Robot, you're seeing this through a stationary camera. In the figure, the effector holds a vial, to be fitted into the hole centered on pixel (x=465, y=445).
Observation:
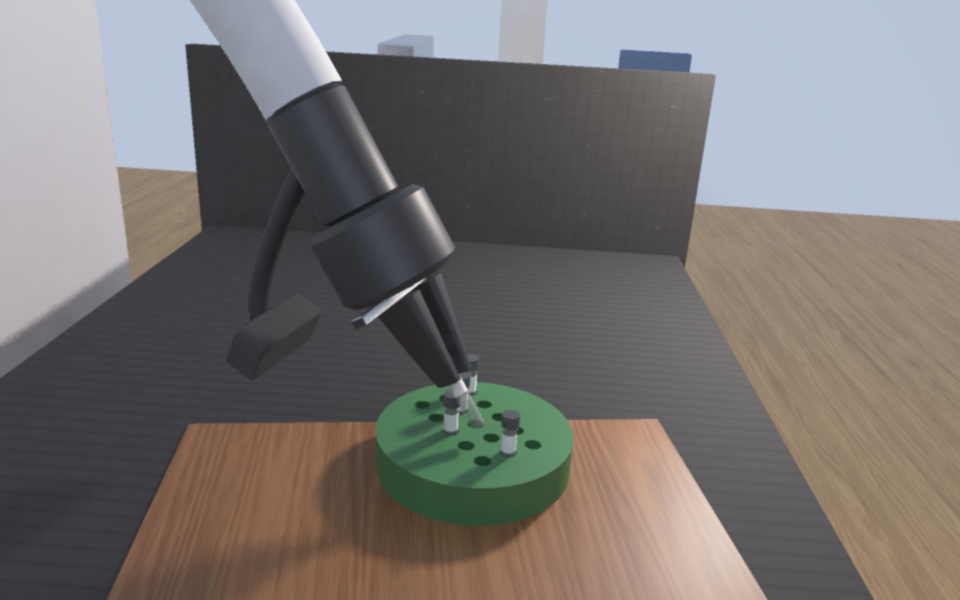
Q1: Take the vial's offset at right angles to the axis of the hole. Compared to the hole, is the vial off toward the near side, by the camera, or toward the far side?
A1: Toward the far side, 5.7 mm.
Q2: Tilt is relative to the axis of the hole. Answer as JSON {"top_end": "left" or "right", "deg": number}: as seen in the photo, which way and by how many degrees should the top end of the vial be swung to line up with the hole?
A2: {"top_end": "right", "deg": 30}
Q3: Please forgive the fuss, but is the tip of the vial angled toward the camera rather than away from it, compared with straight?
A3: Yes
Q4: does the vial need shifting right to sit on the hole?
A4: no
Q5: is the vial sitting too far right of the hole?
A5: yes
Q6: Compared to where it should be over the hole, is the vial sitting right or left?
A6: right
